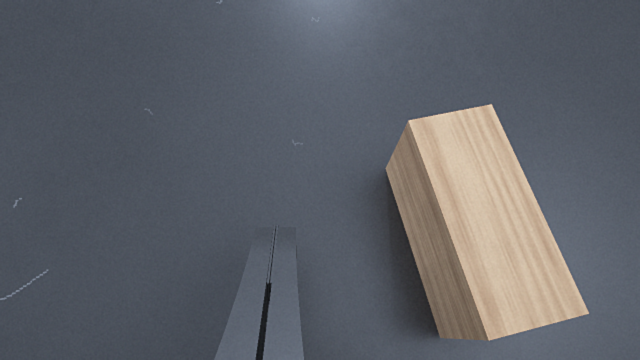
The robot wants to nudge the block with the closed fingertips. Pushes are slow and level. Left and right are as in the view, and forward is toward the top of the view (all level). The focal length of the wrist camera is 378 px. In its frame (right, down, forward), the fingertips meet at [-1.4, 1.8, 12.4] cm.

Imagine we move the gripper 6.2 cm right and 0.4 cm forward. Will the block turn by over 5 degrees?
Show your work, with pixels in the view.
The push goes from [276, 234] to [461, 222].
In the view, it goes mostly right.
The center of mass is at [465, 225]. Projected to the push's height, it's at [472, 220].
The push's line passes through the center of mass.
Pushing right, through the center of mass, slides it with almost no turn.
Answer: No

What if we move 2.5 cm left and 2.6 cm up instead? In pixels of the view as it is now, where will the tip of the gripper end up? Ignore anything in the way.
[174, 211]
